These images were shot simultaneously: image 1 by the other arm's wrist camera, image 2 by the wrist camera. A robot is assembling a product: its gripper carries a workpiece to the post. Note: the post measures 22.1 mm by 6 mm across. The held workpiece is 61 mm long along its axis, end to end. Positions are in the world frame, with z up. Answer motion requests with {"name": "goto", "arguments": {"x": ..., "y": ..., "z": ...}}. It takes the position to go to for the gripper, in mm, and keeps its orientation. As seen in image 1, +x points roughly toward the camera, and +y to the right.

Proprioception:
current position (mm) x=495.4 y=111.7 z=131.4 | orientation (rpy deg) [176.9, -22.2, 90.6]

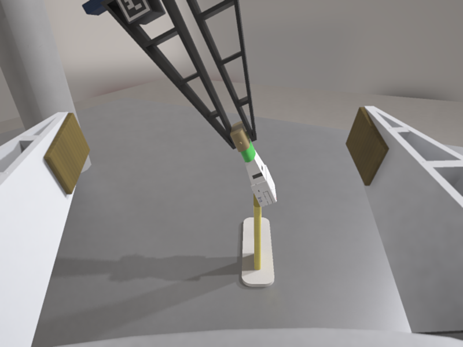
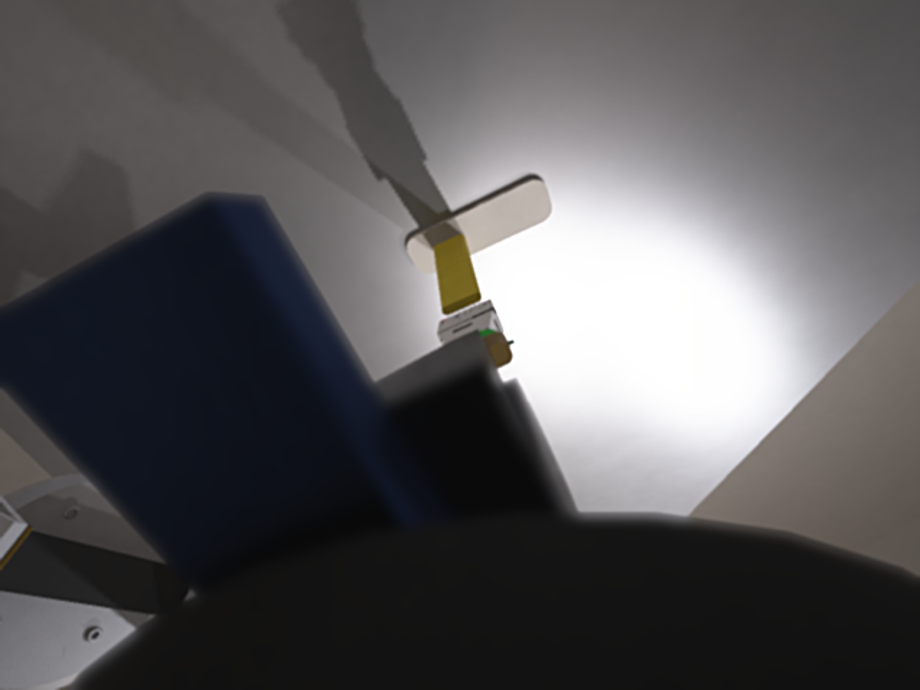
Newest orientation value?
[176.9, -22.2, 90.6]
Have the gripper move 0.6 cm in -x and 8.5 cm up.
{"name": "goto", "arguments": {"x": 489.4, "y": 111.7, "z": 216.4}}
